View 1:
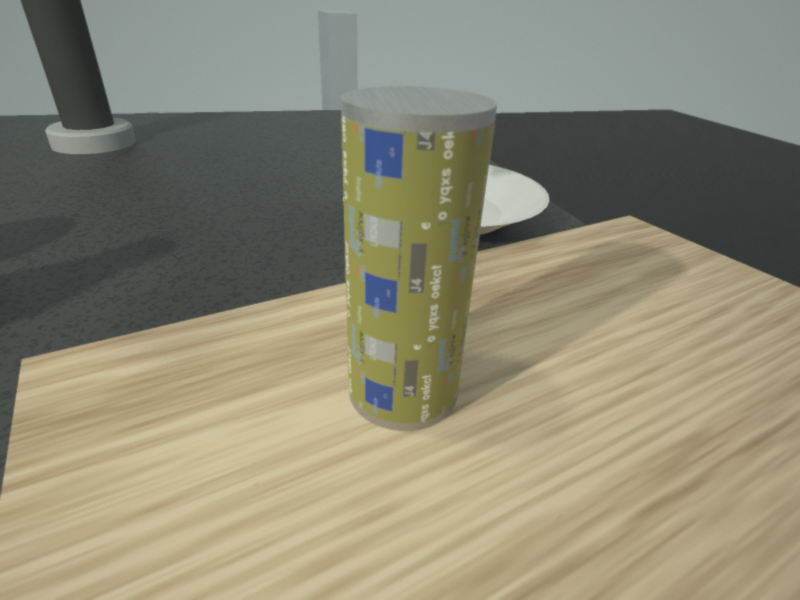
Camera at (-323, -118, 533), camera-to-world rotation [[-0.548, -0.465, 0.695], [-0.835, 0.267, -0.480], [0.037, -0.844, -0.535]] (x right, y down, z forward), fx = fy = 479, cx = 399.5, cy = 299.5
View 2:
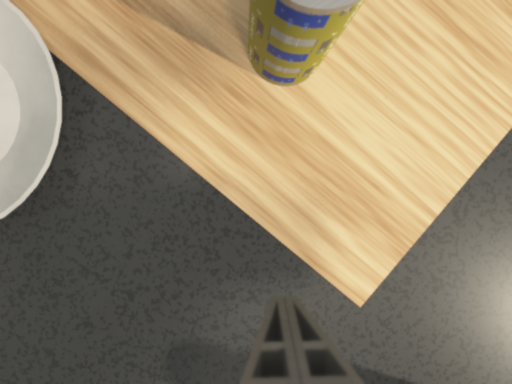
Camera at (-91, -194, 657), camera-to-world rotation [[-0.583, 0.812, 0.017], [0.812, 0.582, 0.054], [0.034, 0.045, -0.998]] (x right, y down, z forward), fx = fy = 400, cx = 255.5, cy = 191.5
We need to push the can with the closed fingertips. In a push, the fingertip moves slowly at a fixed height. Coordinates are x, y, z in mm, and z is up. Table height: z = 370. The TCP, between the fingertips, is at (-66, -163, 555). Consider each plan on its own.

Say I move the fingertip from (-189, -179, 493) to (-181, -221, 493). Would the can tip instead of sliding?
Yes.

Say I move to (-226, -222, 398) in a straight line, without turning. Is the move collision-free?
No

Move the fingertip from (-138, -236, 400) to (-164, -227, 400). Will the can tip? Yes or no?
No

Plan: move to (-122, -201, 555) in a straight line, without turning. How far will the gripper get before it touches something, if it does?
All the way

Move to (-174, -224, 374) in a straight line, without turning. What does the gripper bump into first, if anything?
The can
